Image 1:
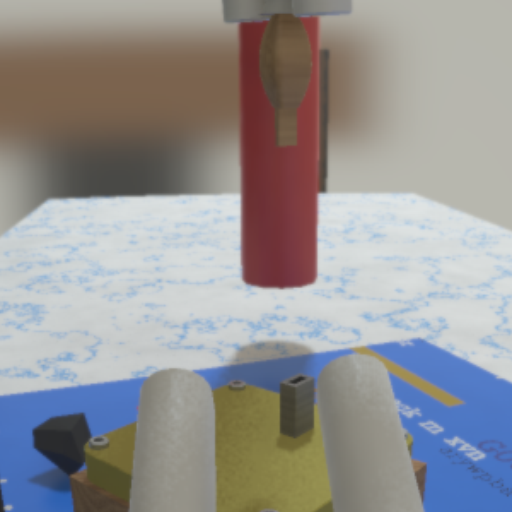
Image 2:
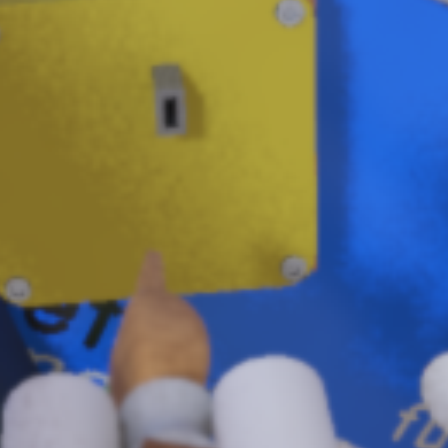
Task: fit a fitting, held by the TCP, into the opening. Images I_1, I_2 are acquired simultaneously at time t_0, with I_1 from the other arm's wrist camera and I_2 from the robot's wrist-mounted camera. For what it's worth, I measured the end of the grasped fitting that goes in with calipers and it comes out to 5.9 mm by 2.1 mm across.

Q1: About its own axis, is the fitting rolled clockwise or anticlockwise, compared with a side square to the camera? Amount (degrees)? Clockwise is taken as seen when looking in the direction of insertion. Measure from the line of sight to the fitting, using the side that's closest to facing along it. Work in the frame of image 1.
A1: Unclear from this view: probably between 27° anticlockwise and 65° anticlockwise. A closer look or another angle would help.
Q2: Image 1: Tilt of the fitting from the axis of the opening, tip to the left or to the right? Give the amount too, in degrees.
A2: 1° right
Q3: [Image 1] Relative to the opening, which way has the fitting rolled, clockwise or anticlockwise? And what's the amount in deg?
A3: Can't tell exactly from this view: probably between 24° clockwise and 5° anticlockwise. I'd look again from closer, or from another side.
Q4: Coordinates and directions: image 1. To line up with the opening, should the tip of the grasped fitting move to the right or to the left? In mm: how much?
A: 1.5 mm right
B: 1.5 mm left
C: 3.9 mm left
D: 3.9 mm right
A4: D
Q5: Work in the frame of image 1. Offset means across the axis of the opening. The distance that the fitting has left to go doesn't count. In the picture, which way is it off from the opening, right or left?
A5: left
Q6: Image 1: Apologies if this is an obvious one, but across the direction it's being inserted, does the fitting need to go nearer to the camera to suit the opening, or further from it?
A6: nearer
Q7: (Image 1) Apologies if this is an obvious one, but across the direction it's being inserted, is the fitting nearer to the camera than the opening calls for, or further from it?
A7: further
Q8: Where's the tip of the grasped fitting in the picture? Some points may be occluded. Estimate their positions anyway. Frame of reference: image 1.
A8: [286, 145]
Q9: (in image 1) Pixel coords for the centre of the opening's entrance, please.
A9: [297, 380]
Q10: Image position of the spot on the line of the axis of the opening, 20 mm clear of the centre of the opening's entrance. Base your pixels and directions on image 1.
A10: [298, 314]
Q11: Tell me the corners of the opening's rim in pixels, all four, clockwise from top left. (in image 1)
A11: [287, 382], [300, 376], [307, 378], [294, 383]
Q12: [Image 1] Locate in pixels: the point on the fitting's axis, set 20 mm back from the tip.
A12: [285, 74]
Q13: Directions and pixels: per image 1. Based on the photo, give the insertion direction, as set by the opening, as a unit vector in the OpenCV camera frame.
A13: [-0.01, 0.97, 0.26]
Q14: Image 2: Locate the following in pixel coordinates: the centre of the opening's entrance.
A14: [170, 112]
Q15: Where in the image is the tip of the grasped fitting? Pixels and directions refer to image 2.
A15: [148, 267]
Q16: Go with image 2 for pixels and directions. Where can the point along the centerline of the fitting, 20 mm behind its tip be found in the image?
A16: [156, 346]
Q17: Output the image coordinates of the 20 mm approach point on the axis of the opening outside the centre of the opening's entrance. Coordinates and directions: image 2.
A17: [176, 151]
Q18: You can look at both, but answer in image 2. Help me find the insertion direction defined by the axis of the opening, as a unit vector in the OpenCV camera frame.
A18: [-0.08, -0.48, 0.87]
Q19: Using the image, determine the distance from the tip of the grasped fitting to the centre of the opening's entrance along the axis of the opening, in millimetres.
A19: 67.2
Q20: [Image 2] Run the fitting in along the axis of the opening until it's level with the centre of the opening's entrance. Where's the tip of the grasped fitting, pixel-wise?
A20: [137, 106]
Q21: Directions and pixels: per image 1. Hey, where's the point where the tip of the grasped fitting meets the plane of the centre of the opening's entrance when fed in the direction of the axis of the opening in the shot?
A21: [284, 373]
